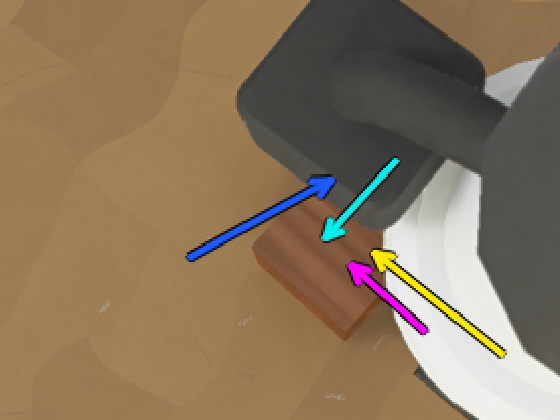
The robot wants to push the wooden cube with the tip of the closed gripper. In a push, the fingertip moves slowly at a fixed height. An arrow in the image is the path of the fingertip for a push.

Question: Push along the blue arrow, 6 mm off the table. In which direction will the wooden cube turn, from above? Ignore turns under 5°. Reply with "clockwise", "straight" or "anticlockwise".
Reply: clockwise
